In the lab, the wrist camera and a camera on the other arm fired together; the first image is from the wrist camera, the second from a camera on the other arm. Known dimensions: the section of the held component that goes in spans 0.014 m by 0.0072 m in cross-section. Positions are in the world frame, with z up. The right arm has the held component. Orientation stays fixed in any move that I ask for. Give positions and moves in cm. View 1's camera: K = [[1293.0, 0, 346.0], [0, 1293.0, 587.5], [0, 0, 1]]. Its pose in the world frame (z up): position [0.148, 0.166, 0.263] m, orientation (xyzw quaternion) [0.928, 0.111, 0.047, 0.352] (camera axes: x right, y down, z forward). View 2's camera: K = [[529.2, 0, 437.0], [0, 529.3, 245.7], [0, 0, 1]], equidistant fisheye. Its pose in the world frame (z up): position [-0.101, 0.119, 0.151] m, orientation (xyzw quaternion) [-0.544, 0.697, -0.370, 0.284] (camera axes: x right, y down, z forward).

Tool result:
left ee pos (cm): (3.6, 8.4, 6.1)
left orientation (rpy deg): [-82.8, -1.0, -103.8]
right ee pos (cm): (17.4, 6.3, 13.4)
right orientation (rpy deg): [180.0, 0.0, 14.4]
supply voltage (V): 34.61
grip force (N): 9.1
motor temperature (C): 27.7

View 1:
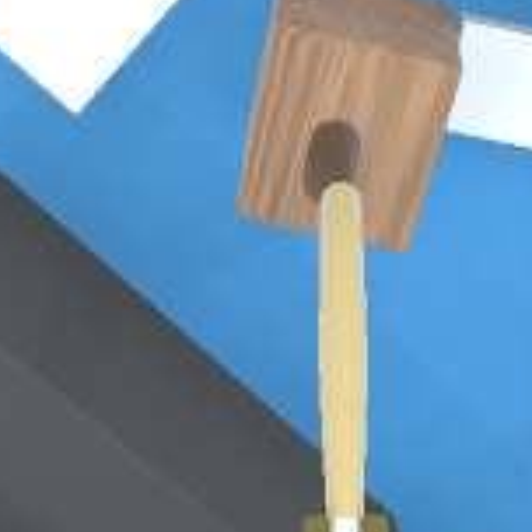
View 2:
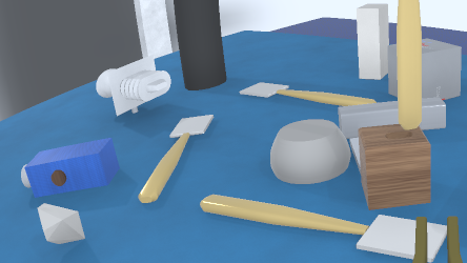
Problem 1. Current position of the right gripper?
(17.4, 6.3, 13.4)
